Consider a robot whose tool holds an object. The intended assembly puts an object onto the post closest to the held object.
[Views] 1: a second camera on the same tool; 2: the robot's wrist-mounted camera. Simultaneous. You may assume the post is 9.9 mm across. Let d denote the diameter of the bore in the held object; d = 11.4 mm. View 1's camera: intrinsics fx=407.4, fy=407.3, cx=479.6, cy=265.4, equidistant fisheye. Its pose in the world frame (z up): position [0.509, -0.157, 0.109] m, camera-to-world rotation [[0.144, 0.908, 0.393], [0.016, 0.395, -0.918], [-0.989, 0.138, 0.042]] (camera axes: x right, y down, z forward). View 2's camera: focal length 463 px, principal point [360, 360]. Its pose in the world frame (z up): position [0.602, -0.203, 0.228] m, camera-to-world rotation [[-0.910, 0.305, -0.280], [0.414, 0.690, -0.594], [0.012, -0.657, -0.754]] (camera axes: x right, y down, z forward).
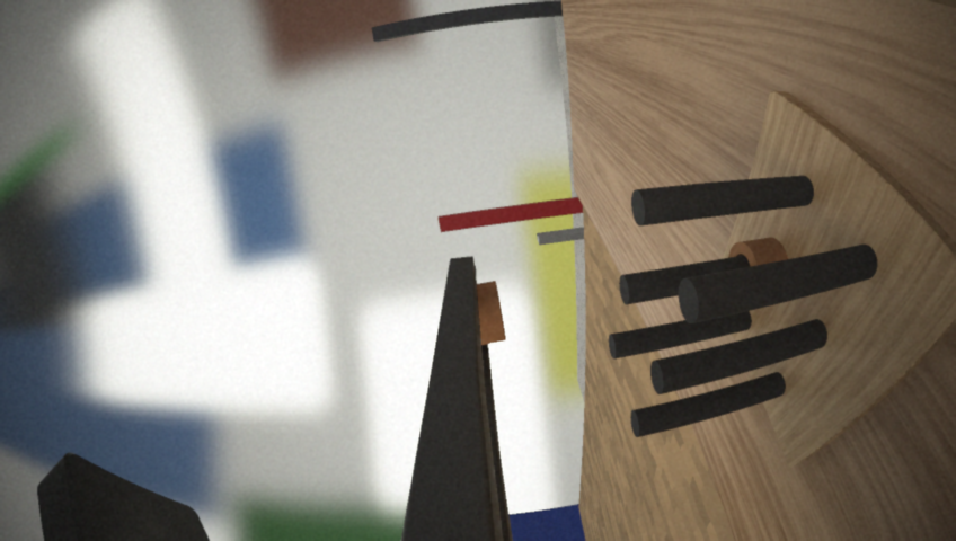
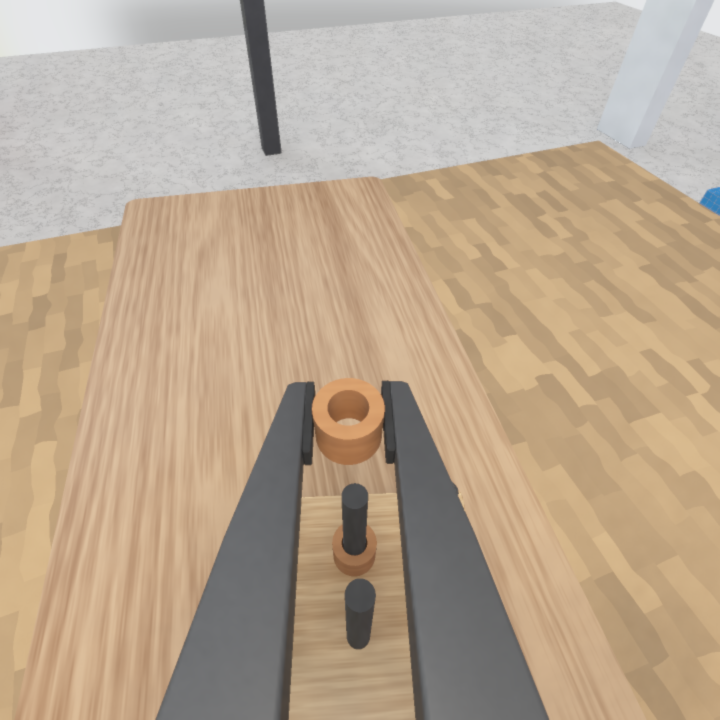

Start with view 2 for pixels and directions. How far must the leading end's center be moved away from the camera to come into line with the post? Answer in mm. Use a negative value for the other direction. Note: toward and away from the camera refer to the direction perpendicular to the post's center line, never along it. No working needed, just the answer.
-0.5
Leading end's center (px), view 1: [501, 310]
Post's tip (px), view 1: [623, 289]
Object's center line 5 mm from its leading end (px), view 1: [485, 313]
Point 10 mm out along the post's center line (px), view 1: [594, 294]
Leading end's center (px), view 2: [348, 434]
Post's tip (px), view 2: [354, 495]
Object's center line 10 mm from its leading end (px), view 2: [348, 417]
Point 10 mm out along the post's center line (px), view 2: [355, 483]
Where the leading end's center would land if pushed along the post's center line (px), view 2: [349, 494]
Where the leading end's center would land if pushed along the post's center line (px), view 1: [622, 292]
